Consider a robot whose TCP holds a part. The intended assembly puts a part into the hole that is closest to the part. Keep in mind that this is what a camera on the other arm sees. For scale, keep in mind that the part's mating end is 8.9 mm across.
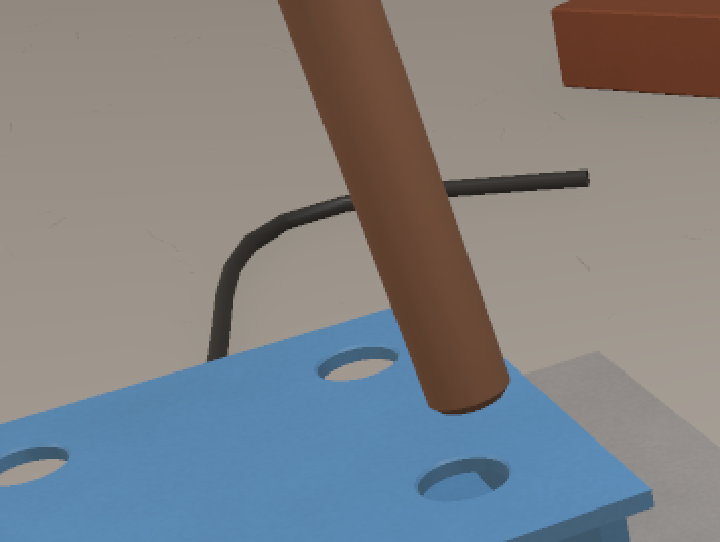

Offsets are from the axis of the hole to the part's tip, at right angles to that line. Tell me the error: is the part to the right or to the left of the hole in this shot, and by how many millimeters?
To the right, 2.7 millimeters
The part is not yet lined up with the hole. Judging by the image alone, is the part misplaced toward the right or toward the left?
Toward the right
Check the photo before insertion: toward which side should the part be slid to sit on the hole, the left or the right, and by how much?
The left, 2.7 mm
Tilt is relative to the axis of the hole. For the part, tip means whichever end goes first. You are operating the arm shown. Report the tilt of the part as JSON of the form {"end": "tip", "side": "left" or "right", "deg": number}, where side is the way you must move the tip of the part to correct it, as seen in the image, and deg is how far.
{"end": "tip", "side": "left", "deg": 7}
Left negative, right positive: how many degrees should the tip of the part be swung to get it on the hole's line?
-7°
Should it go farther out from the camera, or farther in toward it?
Farther out from the camera, 1.2 mm.
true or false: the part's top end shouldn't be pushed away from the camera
true
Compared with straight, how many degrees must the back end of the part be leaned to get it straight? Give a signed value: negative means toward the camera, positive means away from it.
-5°
